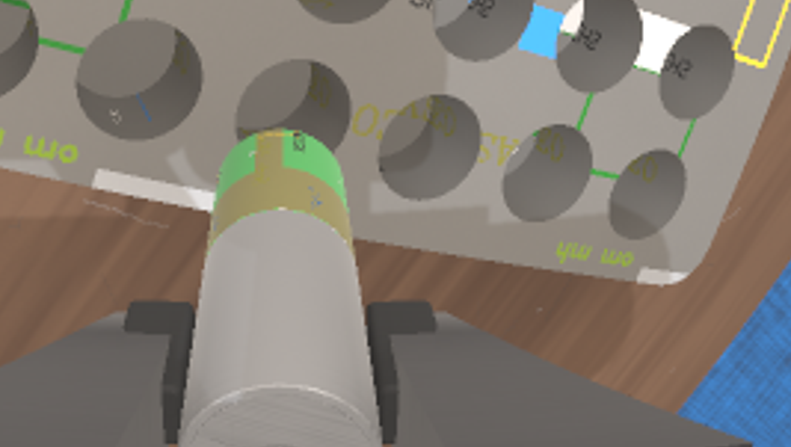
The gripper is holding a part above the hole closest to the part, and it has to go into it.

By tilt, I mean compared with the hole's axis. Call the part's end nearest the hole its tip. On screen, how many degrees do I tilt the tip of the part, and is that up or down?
2°, up
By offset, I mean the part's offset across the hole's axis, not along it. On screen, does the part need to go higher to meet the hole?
Yes
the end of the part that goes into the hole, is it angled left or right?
right
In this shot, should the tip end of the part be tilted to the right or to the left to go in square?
It should be tilted to the left.
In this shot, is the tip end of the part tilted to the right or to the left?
It's tilted to the right.
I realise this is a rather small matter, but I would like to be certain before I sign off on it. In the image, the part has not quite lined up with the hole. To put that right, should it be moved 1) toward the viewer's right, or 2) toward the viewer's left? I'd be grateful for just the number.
1
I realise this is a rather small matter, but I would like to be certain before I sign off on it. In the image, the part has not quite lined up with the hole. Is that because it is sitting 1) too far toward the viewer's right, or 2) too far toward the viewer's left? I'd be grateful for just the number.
2
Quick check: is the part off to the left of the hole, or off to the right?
It's off to the left.
